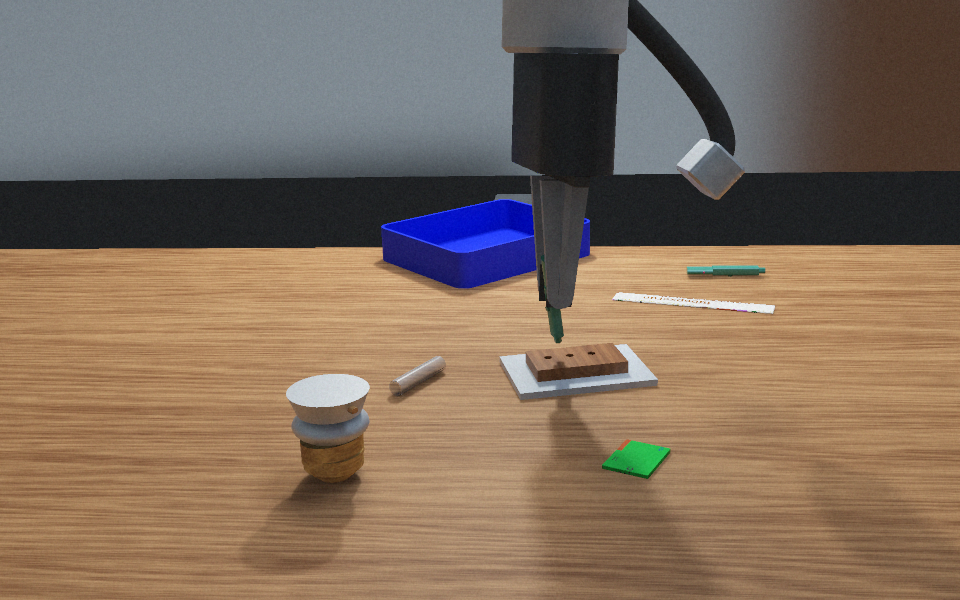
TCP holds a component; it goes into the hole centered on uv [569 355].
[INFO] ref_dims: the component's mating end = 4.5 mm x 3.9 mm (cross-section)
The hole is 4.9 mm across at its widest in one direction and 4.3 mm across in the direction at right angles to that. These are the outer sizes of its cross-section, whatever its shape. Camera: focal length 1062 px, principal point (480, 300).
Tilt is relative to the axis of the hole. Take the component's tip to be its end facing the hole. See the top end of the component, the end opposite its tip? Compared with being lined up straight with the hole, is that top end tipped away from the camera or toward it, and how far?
Toward the camera, 16 degrees.

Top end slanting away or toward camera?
toward

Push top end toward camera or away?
away

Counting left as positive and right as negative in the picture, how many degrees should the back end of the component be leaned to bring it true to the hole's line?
-6°

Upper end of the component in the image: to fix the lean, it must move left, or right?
right

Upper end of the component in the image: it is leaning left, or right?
left

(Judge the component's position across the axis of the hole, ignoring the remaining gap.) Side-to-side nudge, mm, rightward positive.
7 mm

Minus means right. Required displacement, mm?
-7 mm
